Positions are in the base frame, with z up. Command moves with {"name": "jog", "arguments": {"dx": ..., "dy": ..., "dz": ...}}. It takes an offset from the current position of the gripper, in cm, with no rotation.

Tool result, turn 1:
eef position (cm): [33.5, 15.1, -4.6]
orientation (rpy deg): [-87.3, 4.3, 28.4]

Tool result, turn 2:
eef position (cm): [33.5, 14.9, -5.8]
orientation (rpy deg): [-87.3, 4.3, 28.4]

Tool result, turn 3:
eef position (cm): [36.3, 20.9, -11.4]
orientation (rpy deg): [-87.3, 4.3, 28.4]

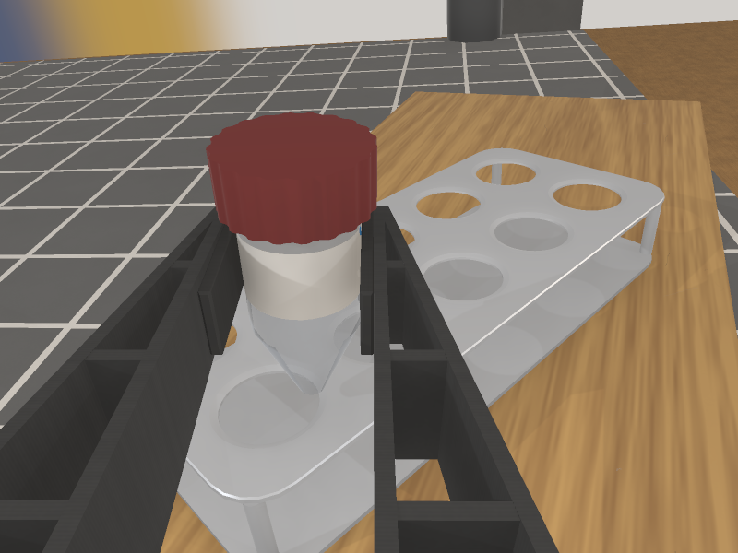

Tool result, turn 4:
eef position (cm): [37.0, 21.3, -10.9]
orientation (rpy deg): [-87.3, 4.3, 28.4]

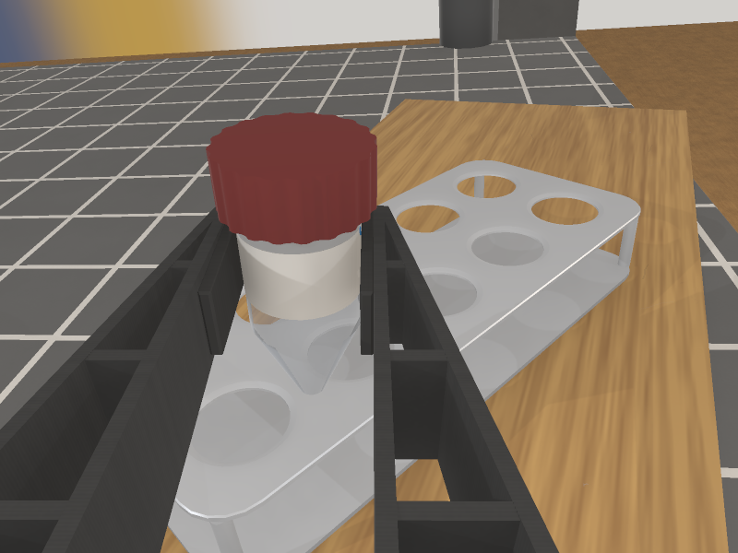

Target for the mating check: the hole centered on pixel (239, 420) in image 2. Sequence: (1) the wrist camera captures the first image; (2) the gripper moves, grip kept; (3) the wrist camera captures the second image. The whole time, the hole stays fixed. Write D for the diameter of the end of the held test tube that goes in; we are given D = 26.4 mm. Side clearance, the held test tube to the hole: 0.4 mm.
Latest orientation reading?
[-87.3, 4.3, 28.4]
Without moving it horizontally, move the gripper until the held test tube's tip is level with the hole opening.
{"name": "jog", "arguments": {"dx": 0.0, "dy": 0.0, "dz": -1.2}}
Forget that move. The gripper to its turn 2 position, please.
{"name": "jog", "arguments": {"dx": -3.5, "dy": -6.4, "dz": 5.1}}
